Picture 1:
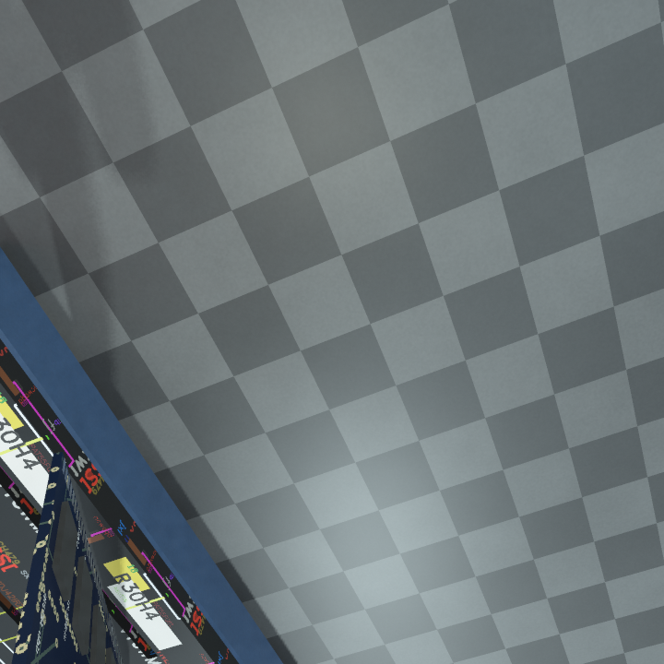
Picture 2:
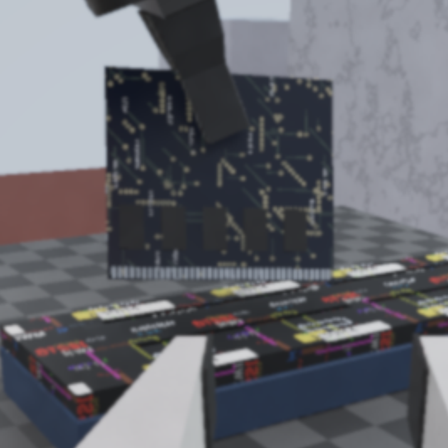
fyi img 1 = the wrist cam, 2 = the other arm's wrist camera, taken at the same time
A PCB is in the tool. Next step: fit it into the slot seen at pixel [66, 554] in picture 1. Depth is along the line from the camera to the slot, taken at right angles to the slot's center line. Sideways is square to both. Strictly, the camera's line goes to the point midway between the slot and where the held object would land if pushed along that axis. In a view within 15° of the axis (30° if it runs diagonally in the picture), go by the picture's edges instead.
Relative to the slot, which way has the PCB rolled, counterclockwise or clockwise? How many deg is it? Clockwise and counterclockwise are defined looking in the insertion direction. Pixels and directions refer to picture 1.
22 degrees clockwise
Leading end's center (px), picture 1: (98, 589)
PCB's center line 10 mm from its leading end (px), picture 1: (95, 629)
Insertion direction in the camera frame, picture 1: [-0.01, -0.39, 0.92]
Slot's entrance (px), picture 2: (213, 303)
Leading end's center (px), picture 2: (223, 280)
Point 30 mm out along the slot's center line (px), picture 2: (214, 214)
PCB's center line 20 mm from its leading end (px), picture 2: (223, 221)
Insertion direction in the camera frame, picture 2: [-0.04, 0.92, 0.39]
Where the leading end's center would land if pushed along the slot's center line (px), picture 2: (223, 295)
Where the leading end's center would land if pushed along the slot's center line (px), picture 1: (107, 569)
